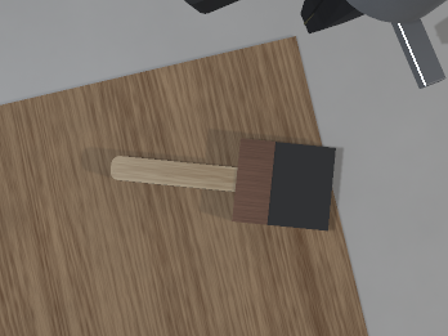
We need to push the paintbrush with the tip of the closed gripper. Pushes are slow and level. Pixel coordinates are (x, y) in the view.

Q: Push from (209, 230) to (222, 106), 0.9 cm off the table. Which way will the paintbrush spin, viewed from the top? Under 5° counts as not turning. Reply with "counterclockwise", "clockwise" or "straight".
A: clockwise
